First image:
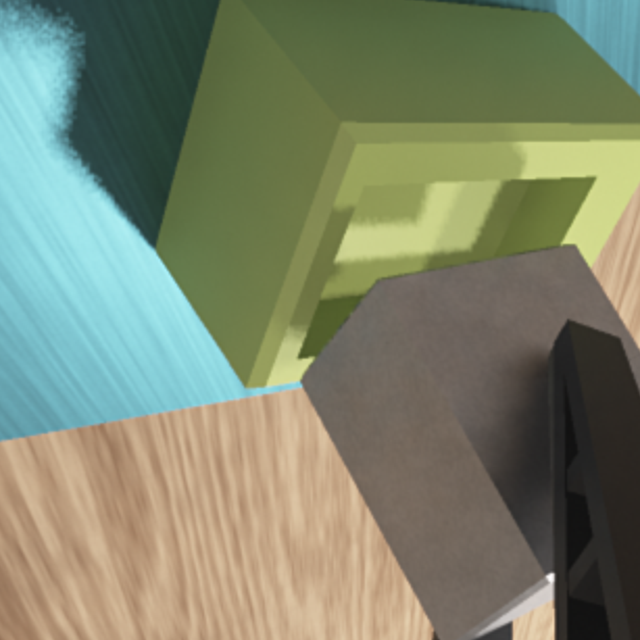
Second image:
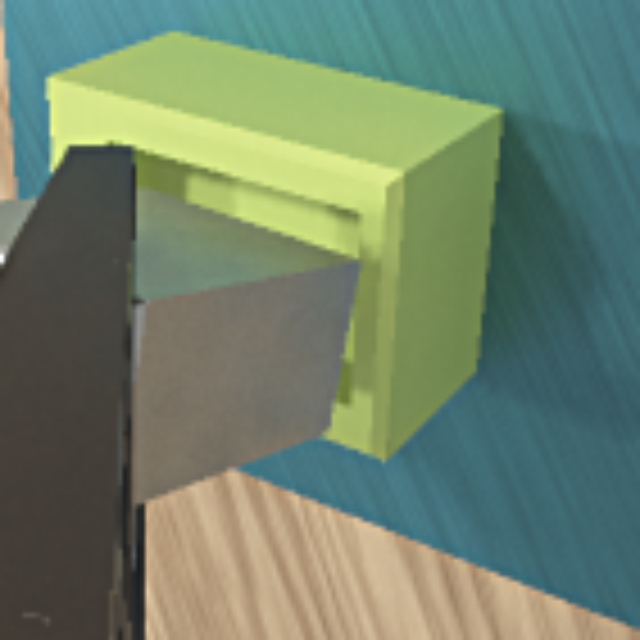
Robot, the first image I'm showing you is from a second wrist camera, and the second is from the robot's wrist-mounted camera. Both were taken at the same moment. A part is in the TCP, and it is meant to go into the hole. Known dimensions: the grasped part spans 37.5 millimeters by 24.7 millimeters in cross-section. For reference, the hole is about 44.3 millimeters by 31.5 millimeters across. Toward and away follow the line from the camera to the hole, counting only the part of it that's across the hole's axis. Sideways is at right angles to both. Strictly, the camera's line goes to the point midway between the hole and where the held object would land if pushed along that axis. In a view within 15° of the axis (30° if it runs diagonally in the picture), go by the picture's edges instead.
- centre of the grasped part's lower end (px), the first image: [438, 306]
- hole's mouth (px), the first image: [451, 265]
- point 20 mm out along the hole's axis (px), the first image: [526, 356]
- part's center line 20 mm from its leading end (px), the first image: [506, 423]
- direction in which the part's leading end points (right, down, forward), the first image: [-0.50, -0.85, 0.19]
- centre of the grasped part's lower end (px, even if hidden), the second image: [240, 305]
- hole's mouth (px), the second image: [227, 272]
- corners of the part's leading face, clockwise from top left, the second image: [157, 194], [359, 263], [328, 423], [134, 343]
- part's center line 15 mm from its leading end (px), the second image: [170, 320]
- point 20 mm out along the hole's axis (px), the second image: [141, 326]
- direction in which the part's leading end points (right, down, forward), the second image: [0.52, -0.12, 0.85]
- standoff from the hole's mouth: 7.8 mm
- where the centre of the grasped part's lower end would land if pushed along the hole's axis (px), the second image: [270, 285]
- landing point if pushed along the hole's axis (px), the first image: [410, 270]

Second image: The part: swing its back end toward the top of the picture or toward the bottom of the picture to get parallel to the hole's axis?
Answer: down

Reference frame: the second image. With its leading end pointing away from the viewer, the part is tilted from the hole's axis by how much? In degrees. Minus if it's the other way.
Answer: 7

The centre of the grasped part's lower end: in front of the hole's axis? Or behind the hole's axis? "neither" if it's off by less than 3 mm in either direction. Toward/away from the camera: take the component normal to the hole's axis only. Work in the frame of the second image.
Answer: in front

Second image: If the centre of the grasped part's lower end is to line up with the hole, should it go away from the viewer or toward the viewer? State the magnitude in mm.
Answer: 5.9 mm away

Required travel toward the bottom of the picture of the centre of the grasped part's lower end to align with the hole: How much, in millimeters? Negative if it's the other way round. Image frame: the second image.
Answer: -5.1

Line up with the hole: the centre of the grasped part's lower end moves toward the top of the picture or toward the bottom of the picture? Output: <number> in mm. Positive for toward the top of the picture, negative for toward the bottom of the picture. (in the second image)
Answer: 5.1

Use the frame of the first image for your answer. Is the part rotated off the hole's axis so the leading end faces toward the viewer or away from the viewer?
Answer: toward

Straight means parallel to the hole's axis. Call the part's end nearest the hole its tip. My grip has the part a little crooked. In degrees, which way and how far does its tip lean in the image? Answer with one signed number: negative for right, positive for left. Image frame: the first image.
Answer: -8°
